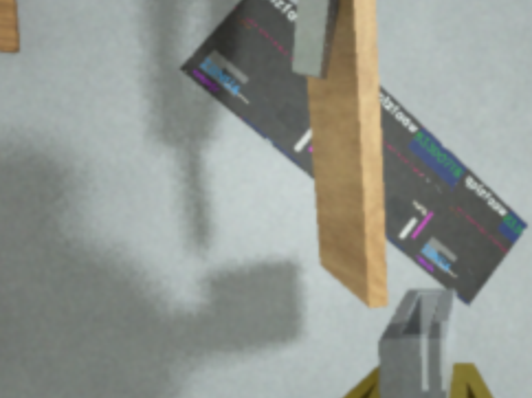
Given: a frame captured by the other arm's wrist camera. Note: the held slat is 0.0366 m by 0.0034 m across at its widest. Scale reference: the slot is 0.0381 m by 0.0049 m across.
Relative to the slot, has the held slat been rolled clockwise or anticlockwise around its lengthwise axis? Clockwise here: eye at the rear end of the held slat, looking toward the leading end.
Anticlockwise
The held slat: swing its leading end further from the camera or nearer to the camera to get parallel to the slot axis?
Nearer
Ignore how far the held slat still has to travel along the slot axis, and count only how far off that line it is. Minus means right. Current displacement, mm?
15 mm
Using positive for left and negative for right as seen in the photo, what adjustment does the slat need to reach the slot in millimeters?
-15 mm
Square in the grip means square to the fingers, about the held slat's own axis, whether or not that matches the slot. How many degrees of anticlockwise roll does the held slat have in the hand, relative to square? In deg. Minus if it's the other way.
27
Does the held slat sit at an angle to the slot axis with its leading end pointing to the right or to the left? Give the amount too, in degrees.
1° right
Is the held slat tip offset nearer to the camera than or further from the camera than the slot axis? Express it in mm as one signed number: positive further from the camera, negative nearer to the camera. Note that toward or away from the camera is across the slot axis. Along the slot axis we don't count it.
-7
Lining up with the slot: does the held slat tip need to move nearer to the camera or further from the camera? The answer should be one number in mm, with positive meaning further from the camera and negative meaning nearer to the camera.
7
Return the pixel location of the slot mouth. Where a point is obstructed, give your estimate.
(423, 309)
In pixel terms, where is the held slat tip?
(349, 283)
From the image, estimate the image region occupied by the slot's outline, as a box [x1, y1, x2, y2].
[401, 291, 440, 333]
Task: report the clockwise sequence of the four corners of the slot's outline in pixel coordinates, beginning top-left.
(420, 291), (440, 291), (427, 333), (401, 333)
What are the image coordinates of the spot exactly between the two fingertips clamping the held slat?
(326, 83)
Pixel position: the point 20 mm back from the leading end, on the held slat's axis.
(344, 182)
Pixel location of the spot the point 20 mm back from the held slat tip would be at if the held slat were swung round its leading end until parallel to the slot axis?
(345, 182)
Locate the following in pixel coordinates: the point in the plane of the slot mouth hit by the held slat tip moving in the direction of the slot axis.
(351, 320)
